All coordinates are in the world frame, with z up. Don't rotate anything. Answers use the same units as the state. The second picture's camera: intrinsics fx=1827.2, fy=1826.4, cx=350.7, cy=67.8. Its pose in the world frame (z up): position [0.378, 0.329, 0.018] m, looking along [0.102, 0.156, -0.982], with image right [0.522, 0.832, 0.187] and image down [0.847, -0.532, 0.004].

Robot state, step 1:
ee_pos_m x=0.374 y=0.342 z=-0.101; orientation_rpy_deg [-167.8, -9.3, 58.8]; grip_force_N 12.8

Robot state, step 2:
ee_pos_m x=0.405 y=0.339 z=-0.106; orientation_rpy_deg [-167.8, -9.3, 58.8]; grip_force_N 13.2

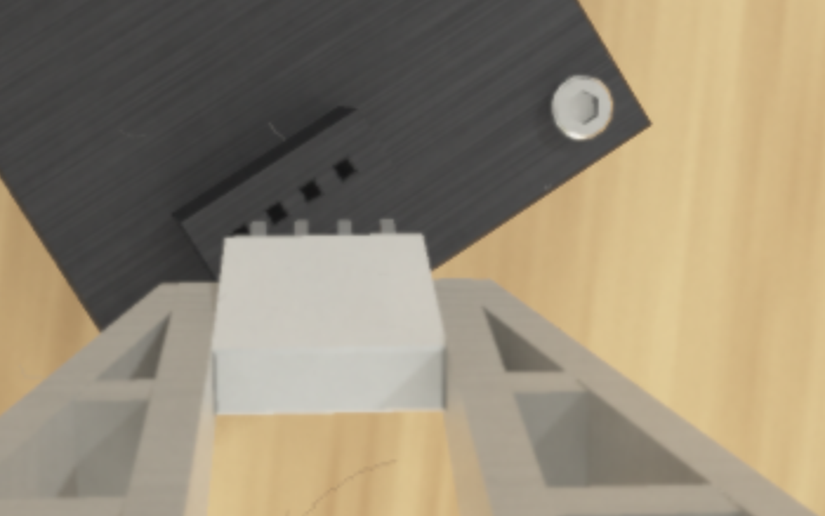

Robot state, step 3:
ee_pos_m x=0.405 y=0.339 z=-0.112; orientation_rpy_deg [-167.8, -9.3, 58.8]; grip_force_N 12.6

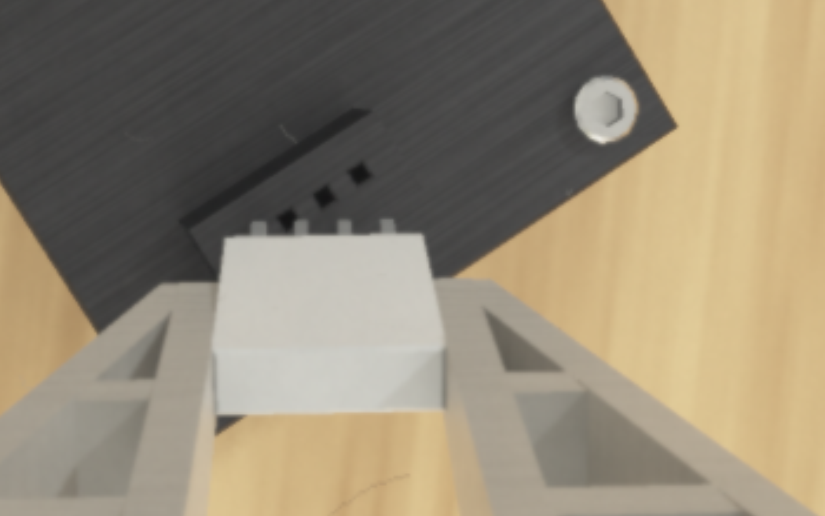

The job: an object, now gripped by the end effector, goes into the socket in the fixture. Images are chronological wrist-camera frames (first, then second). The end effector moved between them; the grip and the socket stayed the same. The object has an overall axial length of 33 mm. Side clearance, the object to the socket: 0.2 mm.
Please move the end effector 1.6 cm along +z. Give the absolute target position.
x=0.405 y=0.339 z=-0.096

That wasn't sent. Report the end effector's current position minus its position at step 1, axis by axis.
x=0.031 y=-0.003 z=-0.011
